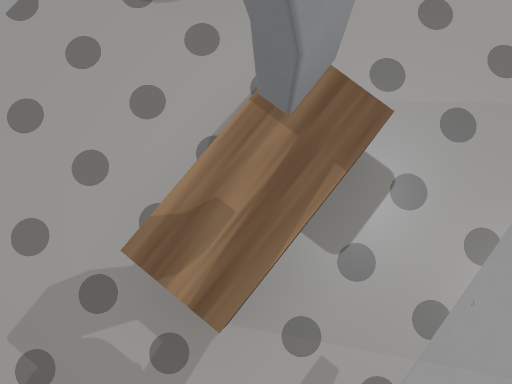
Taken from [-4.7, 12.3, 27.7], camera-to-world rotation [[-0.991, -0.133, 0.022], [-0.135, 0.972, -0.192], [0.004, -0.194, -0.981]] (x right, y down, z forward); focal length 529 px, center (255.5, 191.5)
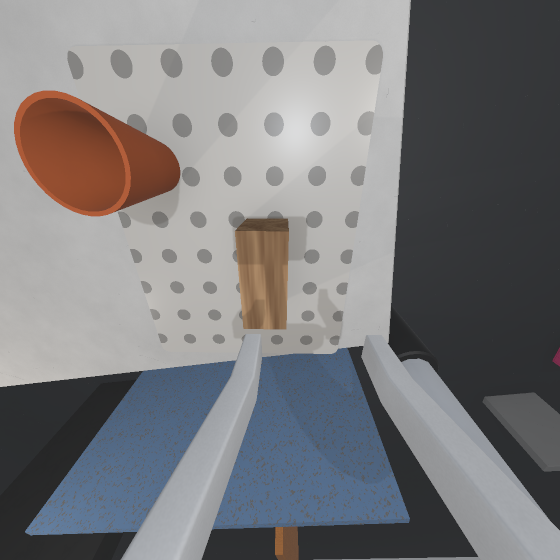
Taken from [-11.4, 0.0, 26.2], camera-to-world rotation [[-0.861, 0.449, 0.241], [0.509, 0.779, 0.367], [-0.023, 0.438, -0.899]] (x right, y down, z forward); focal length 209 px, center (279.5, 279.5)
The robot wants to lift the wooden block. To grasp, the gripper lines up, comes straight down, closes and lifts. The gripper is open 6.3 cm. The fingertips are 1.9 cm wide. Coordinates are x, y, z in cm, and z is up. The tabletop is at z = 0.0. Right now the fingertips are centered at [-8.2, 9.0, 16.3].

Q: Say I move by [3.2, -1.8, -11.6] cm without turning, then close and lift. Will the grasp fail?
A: No.
